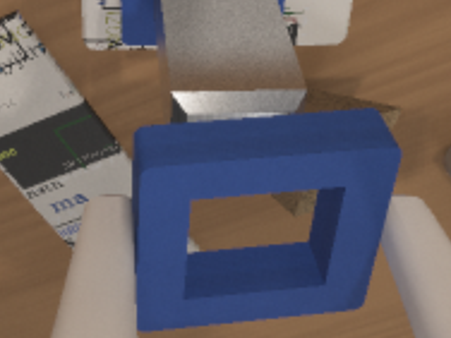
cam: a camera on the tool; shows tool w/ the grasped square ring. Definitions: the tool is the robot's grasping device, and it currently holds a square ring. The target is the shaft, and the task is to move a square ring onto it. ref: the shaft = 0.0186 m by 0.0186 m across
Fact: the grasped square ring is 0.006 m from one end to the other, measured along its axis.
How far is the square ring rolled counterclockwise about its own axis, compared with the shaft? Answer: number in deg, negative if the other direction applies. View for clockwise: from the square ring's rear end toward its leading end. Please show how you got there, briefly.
Across its leading end, its midline runs from (130, 211) to (361, 191)
Matched to the shaft, that would run from (130, 213) to (361, 188)
So it's rolled about 2° clockwise
Answer: -2
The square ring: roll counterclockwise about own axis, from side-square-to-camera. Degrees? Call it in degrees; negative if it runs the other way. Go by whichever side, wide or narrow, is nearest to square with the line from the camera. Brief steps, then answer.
Across its leading end, its midline runs from (130, 211) to (361, 191)
Square to the camera, that would run from (135, 233) to (362, 168)
So it's rolled about 17° clockwise
Answer: -17
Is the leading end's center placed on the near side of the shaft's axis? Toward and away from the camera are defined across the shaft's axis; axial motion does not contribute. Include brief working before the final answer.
Leading end at (247, 201), shaft at (238, 150)
Gap along the axis ≈ 6.4 mm
Pushed straight on, it lands at (239, 161)
Its miss has a component of 10.4 px to the far side
Scale that way ≈ 4.97 px/mm
Offset = 10.4 / 4.97 = 2.1 mm
Answer: No
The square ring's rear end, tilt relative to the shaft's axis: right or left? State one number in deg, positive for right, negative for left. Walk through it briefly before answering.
Leading end at (247, 201)
10 mm back along its center line: (270, 274)
If it were straight, that would be at (262, 274)
The difference has a component of 8.1 px right
At about 8.33 px/mm, that's 8.1 / 8.33 = 1.0 mm
Its rear end leans asin(1.0 / 10) = 6° that way, so its leading end points left
Answer: 6
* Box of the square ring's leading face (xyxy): [129, 105, 381, 286]
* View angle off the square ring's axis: 55°
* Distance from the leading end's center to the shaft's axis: 2.1 mm
